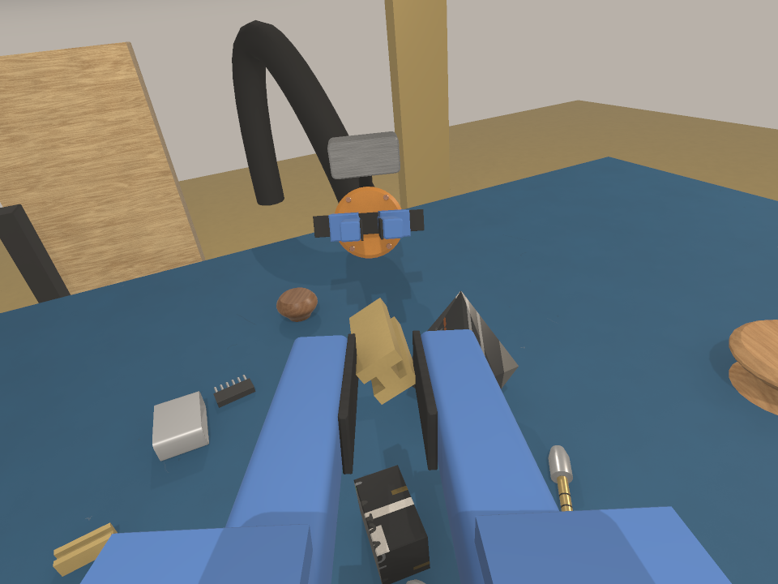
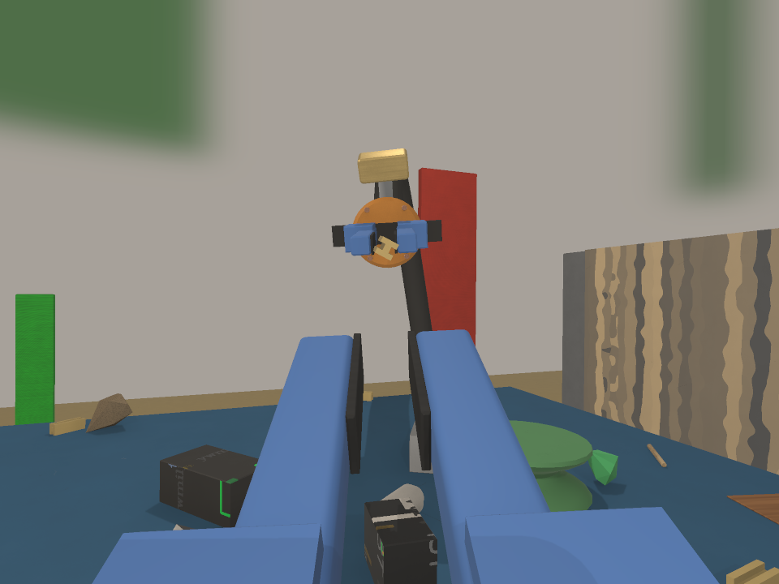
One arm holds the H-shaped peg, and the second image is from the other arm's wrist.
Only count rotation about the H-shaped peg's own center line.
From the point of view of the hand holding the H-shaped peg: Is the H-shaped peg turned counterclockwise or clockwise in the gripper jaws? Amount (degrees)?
31 degrees counterclockwise
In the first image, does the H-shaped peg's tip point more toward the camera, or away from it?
Away
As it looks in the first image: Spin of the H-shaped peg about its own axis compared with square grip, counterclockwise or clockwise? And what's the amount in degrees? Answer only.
31 degrees counterclockwise
